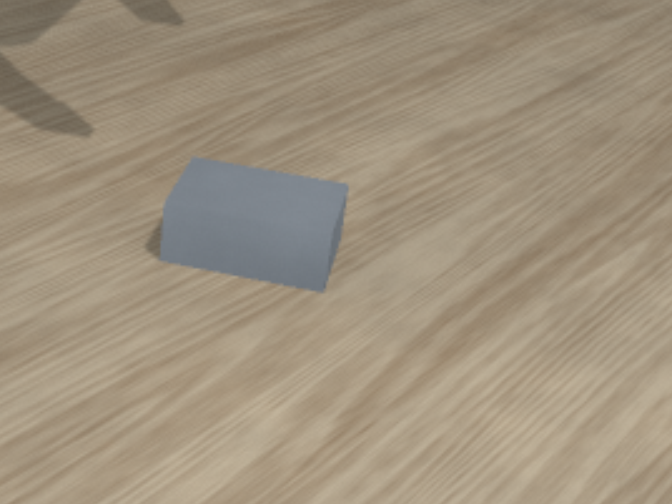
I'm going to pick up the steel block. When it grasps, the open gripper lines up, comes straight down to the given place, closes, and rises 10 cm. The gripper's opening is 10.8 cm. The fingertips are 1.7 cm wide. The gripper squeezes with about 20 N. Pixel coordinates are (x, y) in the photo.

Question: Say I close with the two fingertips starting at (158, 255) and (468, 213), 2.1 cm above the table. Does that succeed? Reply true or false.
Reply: false
